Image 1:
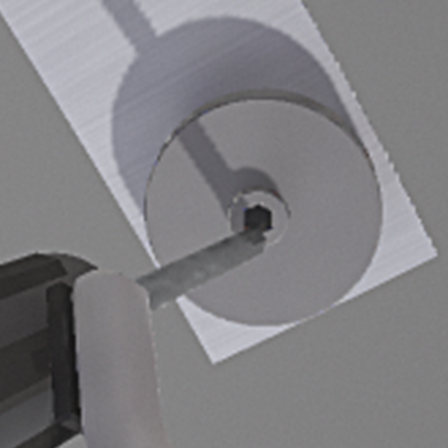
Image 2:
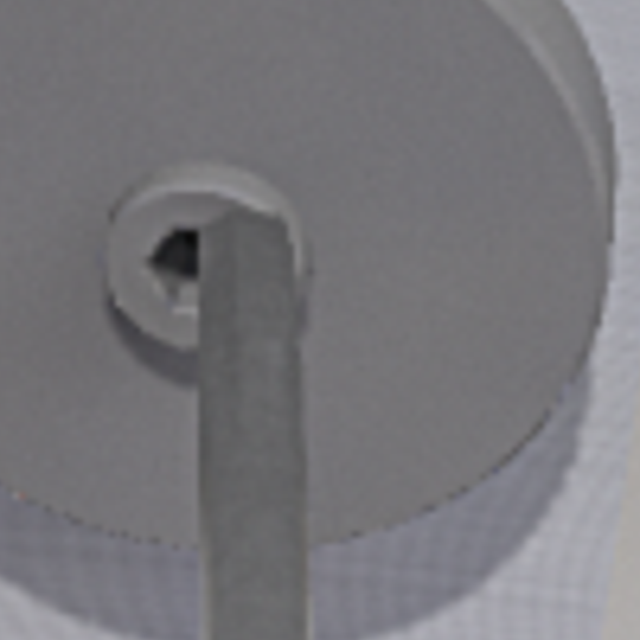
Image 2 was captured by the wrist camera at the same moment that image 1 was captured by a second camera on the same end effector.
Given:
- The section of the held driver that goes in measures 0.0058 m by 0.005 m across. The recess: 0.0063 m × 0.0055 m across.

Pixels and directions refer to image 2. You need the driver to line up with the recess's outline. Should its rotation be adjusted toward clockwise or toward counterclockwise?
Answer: It should be adjusted toward counterclockwise.
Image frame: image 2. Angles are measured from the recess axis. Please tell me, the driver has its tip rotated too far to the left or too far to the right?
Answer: Too far to the left.
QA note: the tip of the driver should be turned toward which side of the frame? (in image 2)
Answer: Right
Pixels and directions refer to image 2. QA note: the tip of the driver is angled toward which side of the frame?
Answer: Left
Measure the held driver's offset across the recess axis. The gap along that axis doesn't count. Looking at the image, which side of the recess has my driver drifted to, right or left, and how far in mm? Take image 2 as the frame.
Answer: Right, 2 mm
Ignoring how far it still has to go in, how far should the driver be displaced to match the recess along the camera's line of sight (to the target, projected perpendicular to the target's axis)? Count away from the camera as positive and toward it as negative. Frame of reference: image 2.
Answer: +4 mm
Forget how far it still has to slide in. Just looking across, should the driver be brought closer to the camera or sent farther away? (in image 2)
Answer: farther away
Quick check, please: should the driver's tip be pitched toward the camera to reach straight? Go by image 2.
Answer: No
